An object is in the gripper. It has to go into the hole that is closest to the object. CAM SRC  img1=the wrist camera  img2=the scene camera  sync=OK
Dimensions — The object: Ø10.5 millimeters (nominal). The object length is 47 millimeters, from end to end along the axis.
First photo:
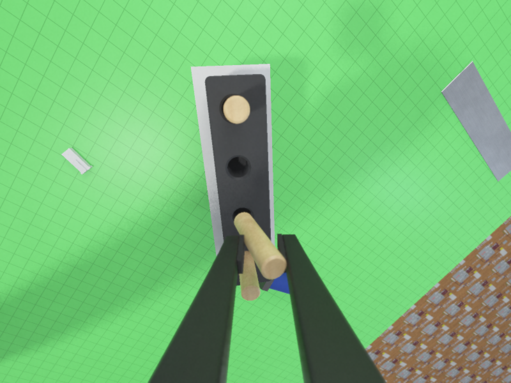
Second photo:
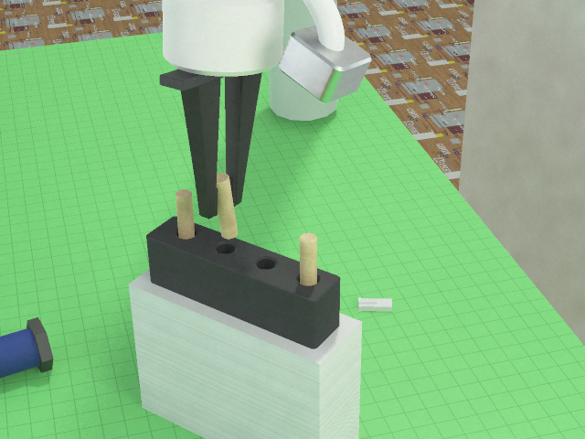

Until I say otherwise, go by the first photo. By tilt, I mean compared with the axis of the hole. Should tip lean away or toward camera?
toward
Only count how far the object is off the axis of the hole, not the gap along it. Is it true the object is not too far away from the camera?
Yes
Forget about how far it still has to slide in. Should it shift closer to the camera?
No
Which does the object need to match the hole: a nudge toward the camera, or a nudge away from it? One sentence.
It needs a nudge away from the camera.
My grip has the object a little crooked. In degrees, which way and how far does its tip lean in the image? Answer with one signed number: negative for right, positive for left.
11°
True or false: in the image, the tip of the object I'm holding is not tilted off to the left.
False
